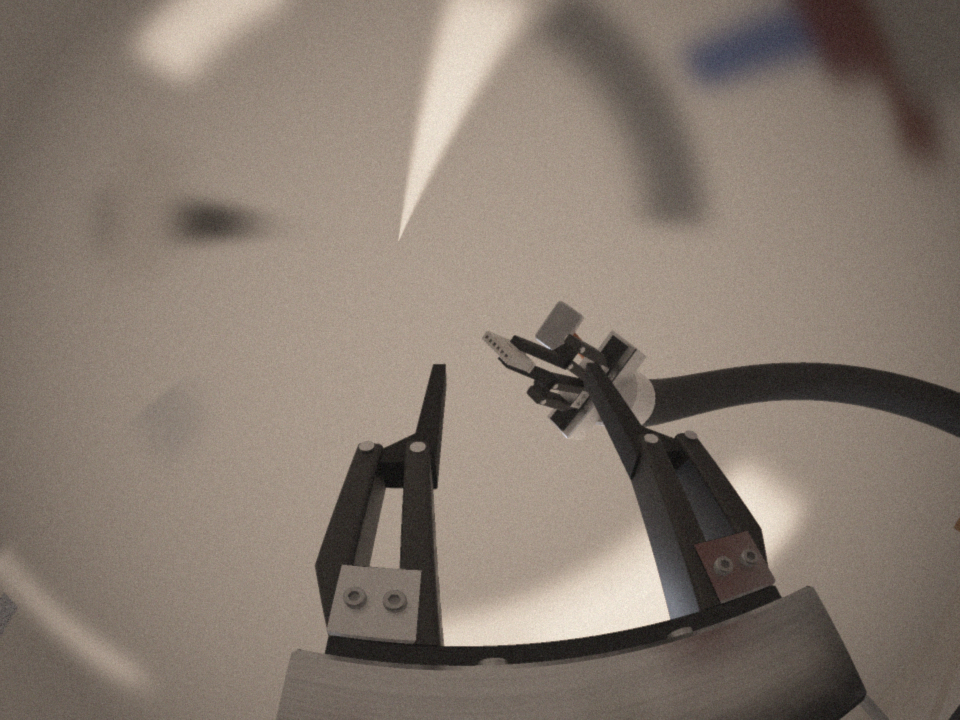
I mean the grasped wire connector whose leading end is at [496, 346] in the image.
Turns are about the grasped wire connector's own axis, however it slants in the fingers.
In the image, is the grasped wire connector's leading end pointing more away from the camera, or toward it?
Toward
